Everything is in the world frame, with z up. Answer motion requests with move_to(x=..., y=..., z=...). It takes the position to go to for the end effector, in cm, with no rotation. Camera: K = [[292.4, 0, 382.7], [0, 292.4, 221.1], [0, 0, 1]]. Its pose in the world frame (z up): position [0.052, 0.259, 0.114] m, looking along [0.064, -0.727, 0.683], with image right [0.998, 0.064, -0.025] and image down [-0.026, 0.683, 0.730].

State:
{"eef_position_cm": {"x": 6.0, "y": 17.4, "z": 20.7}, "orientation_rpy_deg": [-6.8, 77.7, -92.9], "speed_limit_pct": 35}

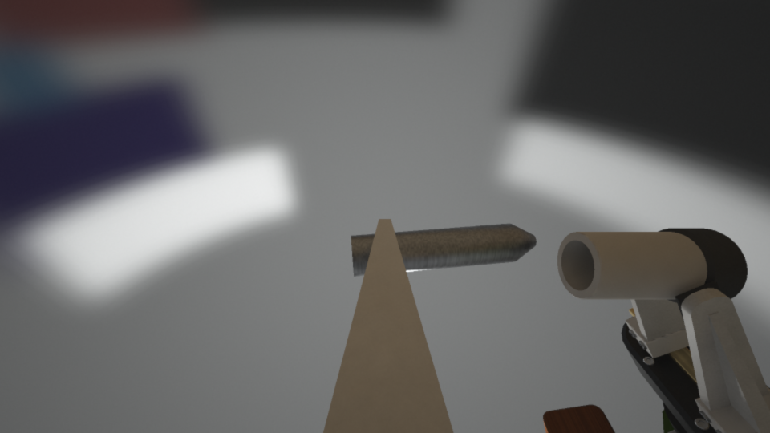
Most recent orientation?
[-6.8, 77.7, -92.9]
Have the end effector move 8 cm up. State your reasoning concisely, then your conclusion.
Now at {"x": 6.0, "y": 17.4, "z": 20.7}
Move by {"x": 0.0, "y": 0.0, "z": 8.0}
x: 6.0 + 0.0 = 6.0
y: 17.4 + 0.0 = 17.4
z: 20.7 + 8.0 = 28.7
So: move_to(x=6.0, y=17.4, z=28.7)
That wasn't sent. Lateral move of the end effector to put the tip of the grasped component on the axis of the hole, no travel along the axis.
move_to(x=5.9, y=18.8, z=20.6)
